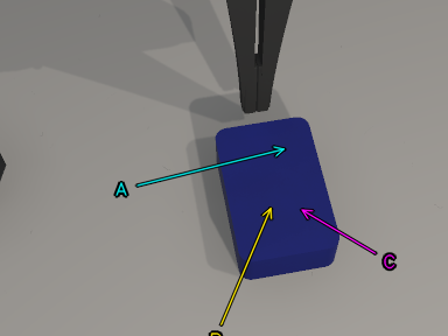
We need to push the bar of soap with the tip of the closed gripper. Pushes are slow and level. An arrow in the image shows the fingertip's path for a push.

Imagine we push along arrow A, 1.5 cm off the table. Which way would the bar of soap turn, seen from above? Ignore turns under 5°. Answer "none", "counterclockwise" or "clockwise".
clockwise
